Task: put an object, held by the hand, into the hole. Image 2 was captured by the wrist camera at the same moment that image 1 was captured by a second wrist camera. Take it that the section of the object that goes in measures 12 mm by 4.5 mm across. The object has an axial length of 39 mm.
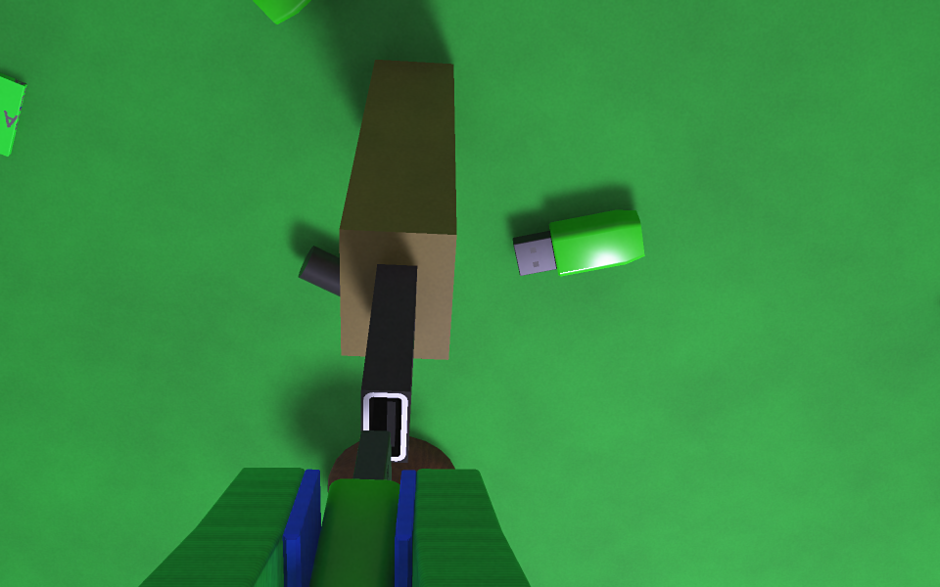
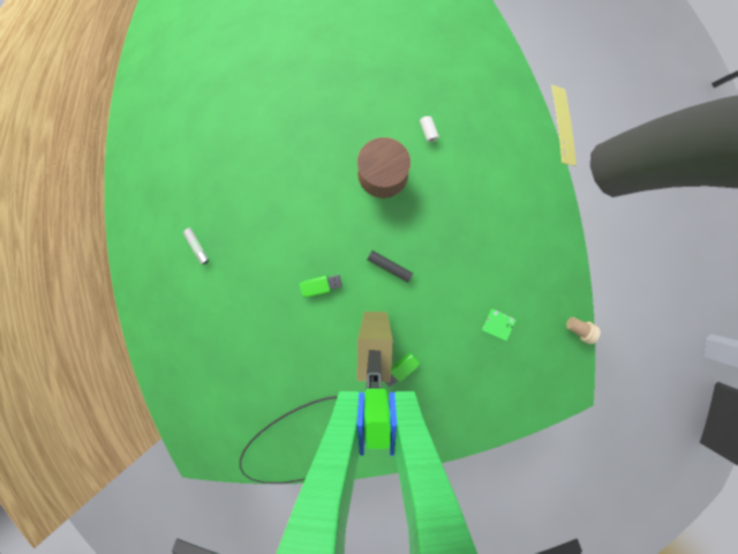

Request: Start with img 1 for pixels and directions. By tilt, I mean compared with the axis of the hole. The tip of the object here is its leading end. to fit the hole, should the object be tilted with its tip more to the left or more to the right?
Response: left
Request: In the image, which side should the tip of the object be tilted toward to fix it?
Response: Left
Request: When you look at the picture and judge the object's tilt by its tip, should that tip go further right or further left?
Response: The tip should go further left.
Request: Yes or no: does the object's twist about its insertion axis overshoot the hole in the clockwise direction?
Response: No
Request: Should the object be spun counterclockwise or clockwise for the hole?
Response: Clockwise
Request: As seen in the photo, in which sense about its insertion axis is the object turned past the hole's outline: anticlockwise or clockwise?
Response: anticlockwise
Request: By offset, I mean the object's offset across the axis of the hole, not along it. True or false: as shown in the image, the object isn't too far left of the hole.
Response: False
